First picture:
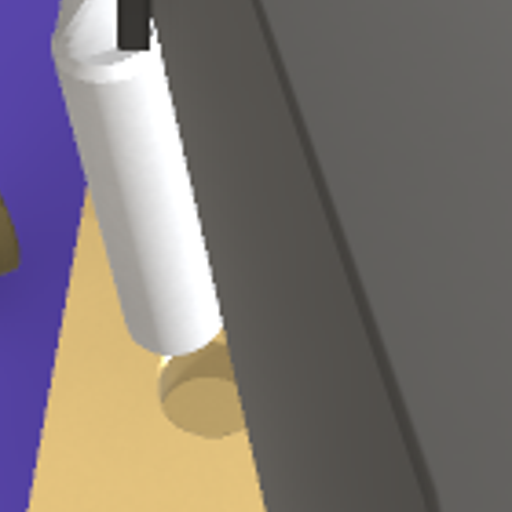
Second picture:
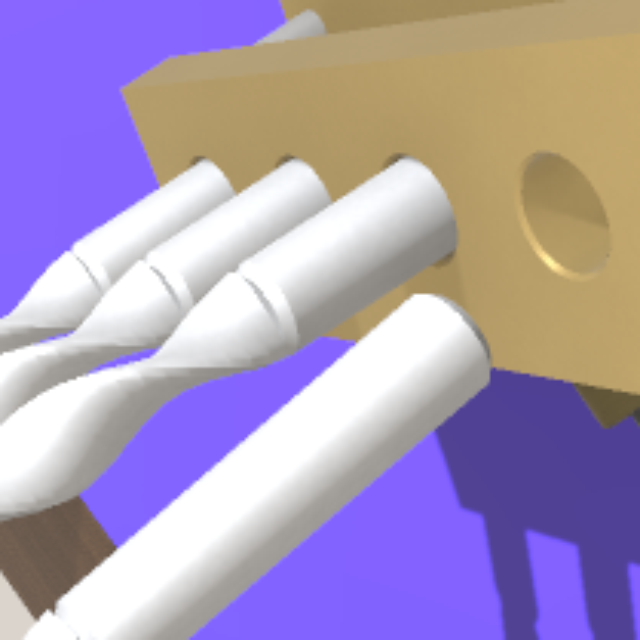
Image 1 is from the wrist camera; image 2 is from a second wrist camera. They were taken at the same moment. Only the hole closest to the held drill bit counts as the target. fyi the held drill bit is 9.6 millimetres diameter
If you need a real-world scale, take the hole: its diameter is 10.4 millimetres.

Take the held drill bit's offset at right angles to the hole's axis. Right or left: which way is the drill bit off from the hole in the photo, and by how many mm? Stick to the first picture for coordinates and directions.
Left, 3.5 mm

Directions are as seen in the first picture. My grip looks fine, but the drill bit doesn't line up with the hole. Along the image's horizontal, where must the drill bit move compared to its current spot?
To the right of it.

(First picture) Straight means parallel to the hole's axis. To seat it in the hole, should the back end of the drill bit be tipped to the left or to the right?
right

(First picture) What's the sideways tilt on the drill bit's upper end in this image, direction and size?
Left, 9°
